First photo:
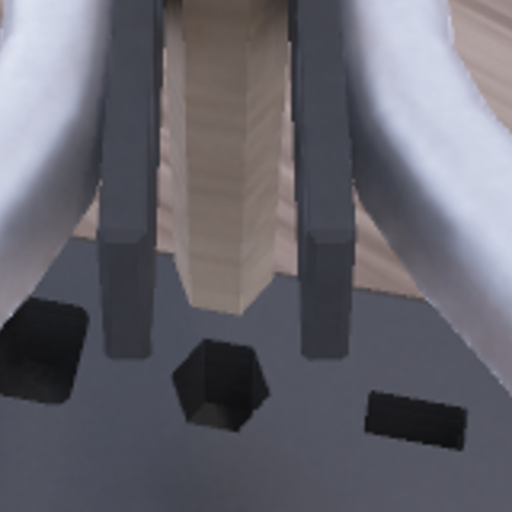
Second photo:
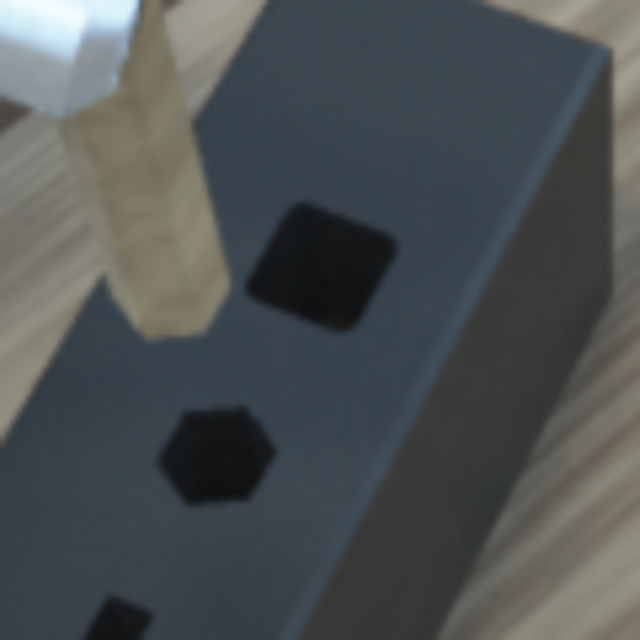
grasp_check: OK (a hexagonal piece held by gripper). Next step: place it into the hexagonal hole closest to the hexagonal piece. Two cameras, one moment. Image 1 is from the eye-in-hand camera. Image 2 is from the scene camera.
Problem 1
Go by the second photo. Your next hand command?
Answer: It's lined up and straight, so push it straight in.
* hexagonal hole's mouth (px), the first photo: (220, 383)
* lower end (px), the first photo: (223, 270)
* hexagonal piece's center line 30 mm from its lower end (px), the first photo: (225, 93)
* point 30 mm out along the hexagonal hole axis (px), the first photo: (220, 251)
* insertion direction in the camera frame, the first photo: [0.00, 0.58, 0.81]
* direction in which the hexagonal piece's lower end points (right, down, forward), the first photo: [-0.01, 0.58, 0.81]
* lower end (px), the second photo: (171, 292)
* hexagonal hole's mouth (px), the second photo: (216, 454)
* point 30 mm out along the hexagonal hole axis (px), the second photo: (161, 258)
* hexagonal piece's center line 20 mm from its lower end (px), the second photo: (127, 136)
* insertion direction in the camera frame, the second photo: [0.00, 0.45, 0.89]
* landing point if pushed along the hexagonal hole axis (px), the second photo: (217, 457)
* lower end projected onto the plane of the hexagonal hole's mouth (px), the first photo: (223, 381)
